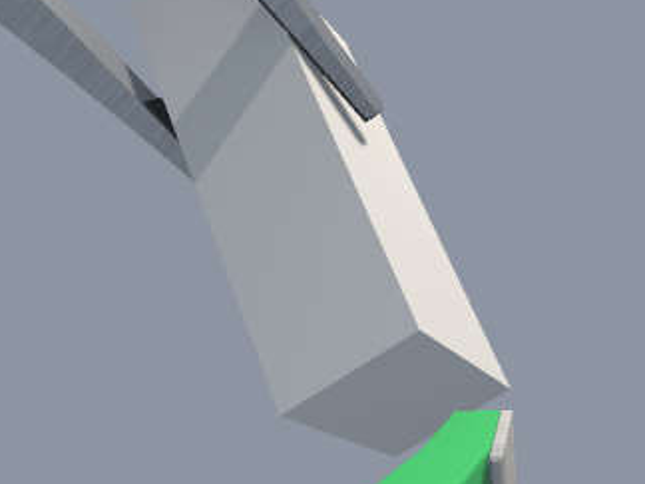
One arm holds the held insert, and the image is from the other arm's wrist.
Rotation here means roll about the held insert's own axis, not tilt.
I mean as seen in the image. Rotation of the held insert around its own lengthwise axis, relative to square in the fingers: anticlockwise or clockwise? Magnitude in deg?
Clockwise, 12.9°
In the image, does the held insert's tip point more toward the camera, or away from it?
Toward
